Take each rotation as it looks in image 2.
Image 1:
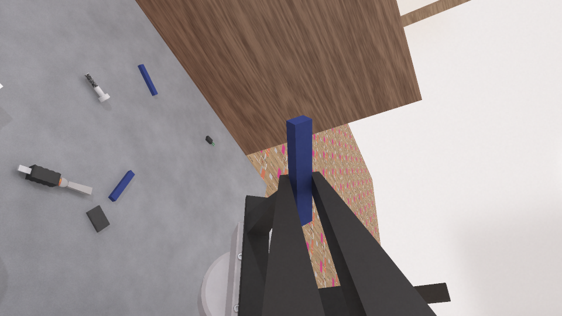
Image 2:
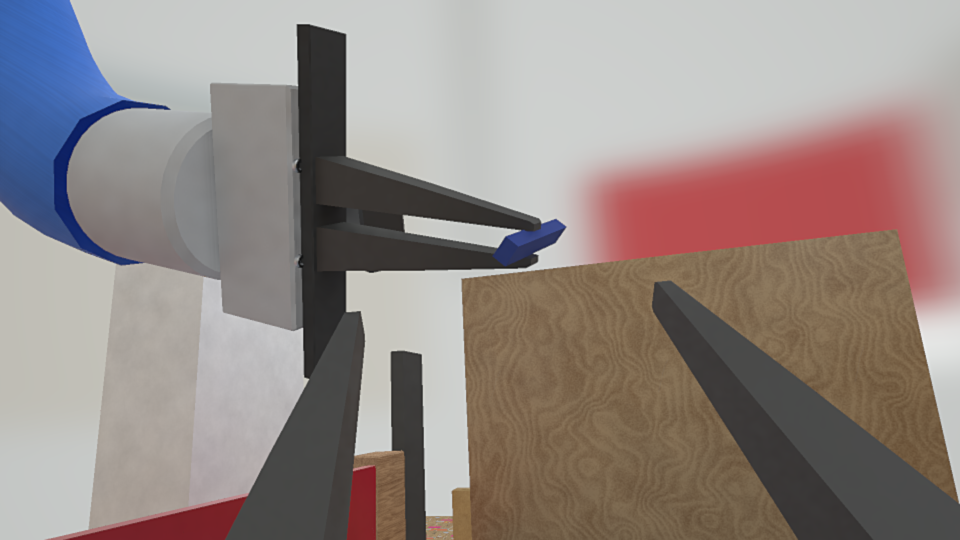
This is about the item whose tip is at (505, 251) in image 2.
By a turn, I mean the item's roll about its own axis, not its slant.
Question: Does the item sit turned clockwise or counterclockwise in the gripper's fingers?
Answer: Clockwise
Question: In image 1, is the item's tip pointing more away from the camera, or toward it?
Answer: Away
